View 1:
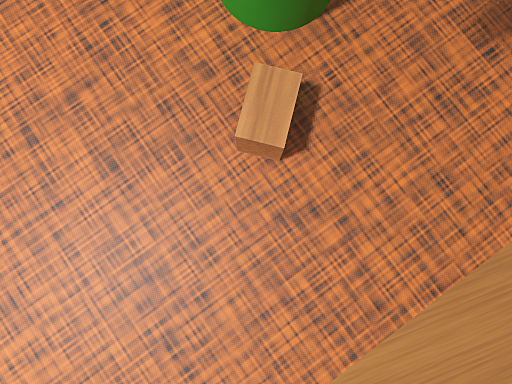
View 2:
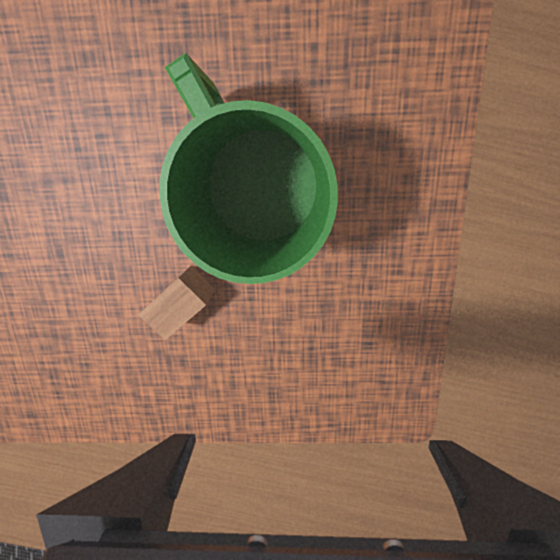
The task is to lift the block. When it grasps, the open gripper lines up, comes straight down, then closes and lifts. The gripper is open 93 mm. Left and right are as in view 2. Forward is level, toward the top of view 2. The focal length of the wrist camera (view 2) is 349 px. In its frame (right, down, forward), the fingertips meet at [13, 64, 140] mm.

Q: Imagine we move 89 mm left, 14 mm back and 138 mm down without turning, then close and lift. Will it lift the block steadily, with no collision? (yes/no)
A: no

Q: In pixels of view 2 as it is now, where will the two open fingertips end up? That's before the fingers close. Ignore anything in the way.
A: [130, 321] and [246, 323]

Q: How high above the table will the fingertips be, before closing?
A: 12 mm

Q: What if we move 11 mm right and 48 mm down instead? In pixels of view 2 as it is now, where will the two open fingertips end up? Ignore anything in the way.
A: [238, 371] and [414, 375]

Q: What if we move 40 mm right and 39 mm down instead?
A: [293, 382] and [479, 386]

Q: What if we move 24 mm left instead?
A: [137, 436] and [368, 441]
